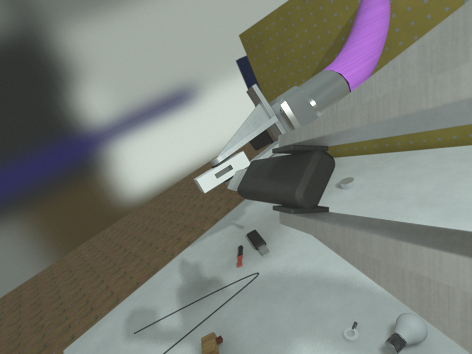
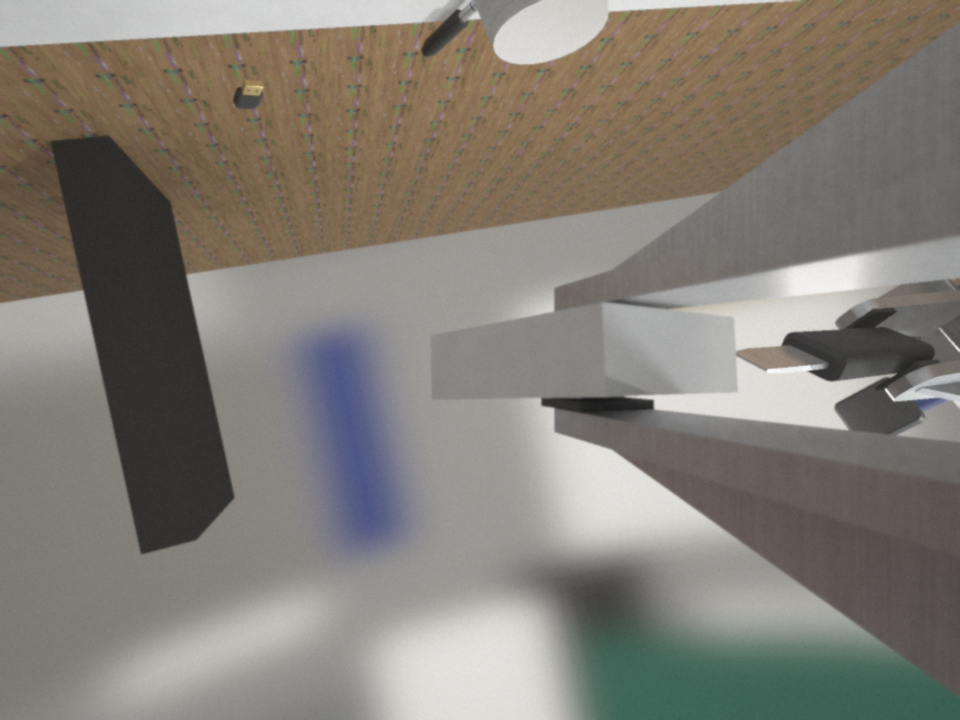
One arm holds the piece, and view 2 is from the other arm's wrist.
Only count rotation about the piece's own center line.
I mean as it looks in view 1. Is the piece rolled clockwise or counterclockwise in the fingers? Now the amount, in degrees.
Clockwise, 30°

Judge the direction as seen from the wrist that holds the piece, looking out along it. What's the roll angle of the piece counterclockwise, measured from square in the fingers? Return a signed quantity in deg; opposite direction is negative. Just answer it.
-30
